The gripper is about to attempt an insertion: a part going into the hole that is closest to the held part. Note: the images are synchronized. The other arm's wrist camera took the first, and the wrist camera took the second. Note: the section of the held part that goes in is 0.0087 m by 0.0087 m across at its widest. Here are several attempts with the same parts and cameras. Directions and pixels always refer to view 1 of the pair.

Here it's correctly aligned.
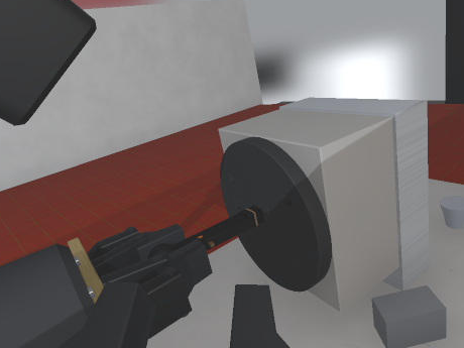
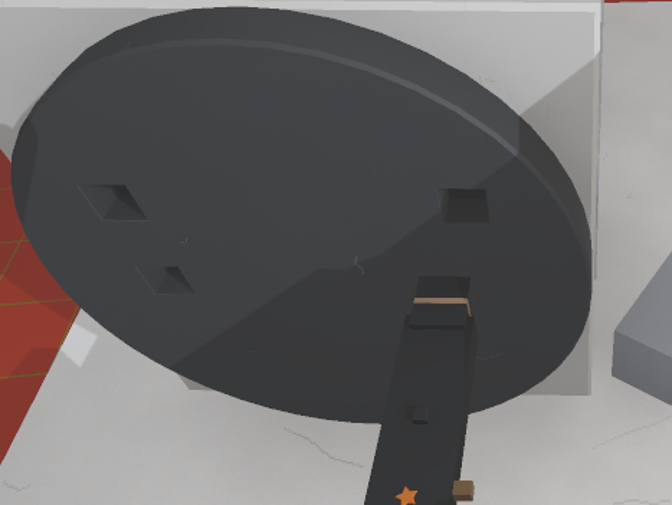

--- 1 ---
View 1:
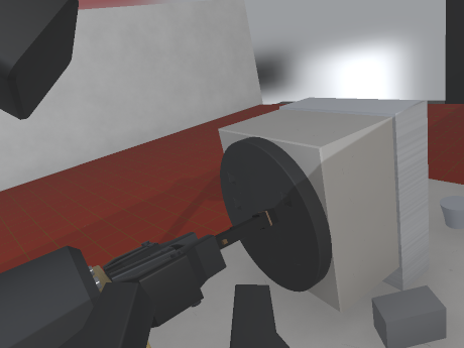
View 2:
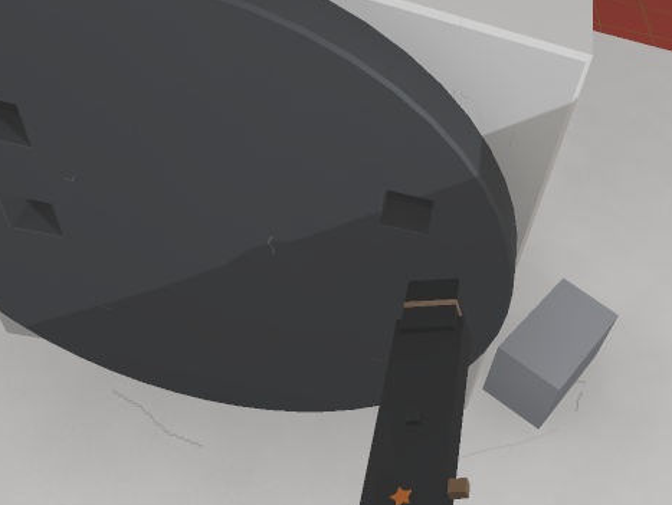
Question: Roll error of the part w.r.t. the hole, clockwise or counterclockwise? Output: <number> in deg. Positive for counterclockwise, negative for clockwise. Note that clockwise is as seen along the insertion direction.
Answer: +21
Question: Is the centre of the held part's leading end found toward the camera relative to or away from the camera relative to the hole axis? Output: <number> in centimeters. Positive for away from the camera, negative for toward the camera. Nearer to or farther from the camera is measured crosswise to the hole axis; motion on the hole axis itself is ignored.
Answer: -0.77
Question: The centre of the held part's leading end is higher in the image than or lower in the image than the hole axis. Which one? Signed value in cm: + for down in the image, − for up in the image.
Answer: +0.45
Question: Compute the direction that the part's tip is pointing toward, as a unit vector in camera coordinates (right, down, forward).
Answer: [0.77, -0.33, 0.54]
